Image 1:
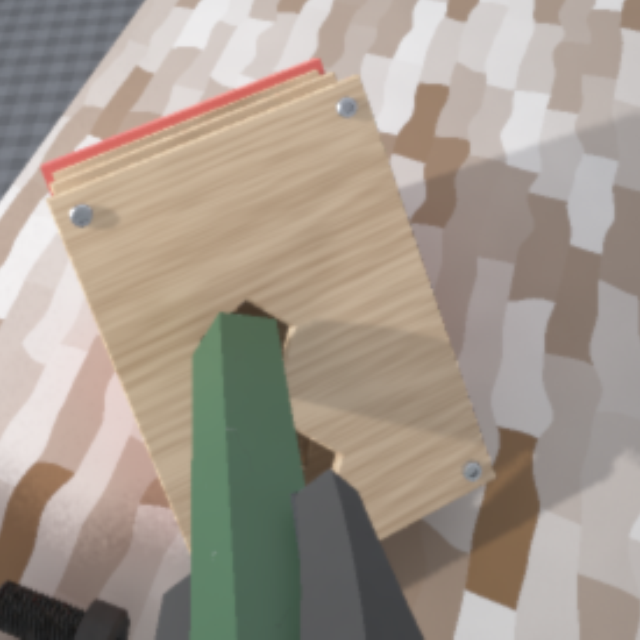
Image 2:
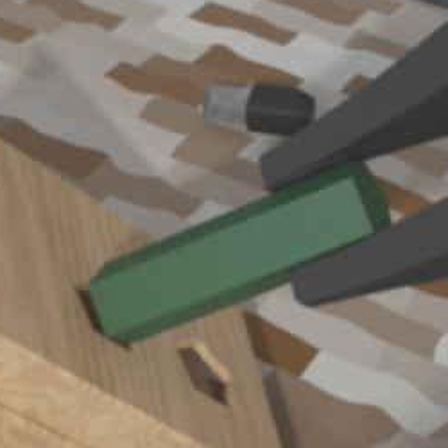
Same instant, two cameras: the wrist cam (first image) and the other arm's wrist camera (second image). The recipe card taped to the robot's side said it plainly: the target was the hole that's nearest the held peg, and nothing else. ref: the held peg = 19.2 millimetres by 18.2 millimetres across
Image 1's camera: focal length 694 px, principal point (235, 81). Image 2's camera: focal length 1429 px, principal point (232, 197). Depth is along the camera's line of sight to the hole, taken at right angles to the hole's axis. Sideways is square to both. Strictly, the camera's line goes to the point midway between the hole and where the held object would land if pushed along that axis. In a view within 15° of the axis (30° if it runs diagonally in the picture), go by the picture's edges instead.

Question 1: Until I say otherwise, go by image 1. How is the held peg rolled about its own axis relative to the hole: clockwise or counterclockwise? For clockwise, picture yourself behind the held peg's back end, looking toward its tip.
Counterclockwise
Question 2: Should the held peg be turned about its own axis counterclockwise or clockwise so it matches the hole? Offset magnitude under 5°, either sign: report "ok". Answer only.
Clockwise
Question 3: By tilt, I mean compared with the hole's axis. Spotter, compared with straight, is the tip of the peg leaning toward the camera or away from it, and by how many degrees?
Toward the camera, 10°
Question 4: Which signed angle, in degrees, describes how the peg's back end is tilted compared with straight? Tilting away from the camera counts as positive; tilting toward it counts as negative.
+10°
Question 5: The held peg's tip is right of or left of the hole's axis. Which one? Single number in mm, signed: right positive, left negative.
-1.7
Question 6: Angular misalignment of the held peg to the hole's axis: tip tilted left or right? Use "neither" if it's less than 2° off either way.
Right
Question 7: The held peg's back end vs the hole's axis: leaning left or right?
Left
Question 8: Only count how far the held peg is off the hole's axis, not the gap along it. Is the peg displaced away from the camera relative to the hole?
No
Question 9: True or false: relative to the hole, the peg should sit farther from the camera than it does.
True
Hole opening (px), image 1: (249, 348)
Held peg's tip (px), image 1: (240, 348)
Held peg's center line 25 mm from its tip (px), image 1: (248, 444)
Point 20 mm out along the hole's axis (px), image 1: (274, 394)
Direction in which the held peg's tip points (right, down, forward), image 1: [-0.05, -0.30, 0.95]
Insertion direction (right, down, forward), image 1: [-0.21, -0.05, 0.98]
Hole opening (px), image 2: (109, 314)
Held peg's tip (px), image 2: (113, 305)
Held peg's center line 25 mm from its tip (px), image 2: (209, 266)
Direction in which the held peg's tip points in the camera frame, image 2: [-0.85, 0.36, 0.38]
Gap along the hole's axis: 3.9 mm
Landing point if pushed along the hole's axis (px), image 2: (101, 315)
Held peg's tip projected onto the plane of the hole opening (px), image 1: (236, 340)
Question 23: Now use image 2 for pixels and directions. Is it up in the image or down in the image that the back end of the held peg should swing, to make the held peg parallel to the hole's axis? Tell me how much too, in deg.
Up, 17°
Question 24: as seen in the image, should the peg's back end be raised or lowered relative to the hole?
it should be raised.
